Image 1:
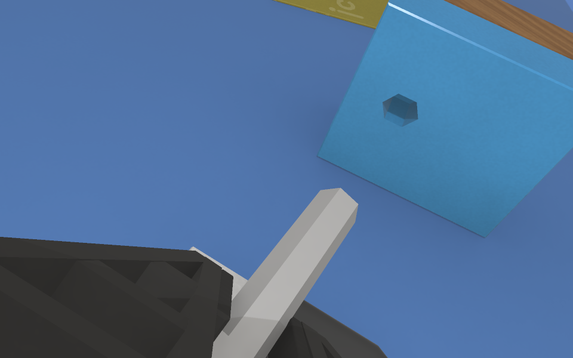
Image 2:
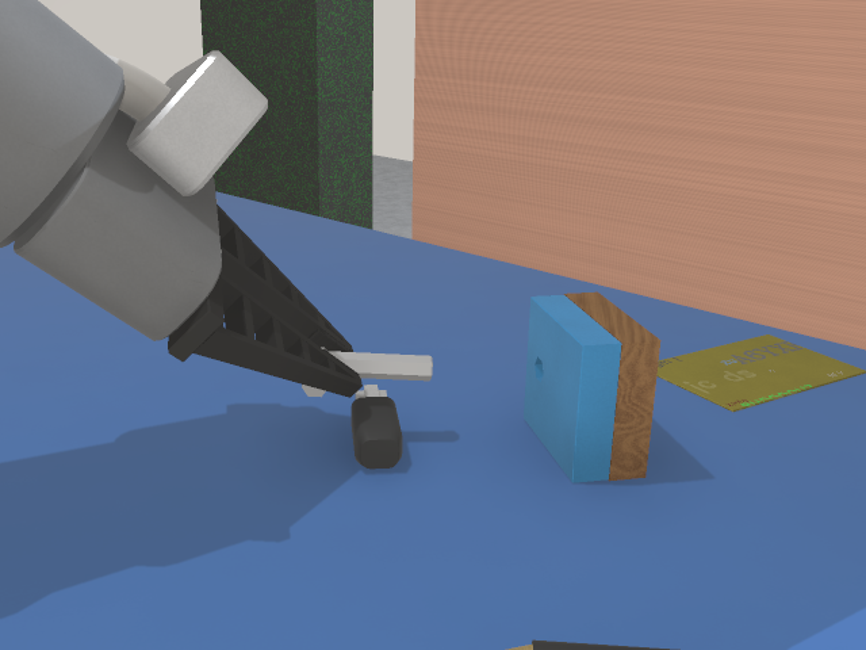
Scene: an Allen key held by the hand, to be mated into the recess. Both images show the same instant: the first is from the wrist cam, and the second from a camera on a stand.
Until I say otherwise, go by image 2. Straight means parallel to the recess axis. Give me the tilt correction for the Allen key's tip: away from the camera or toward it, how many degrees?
Away from the camera, 7.3°
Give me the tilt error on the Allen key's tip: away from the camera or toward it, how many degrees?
Toward the camera, 7.3°
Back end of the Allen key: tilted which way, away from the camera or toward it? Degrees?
Away from the camera, 7.3°
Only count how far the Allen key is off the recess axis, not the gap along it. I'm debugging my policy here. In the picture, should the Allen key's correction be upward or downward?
Downward
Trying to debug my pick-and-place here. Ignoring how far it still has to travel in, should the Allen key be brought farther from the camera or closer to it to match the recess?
Closer
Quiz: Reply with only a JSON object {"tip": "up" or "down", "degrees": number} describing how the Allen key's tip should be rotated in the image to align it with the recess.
{"tip": "up", "degrees": 6.3}
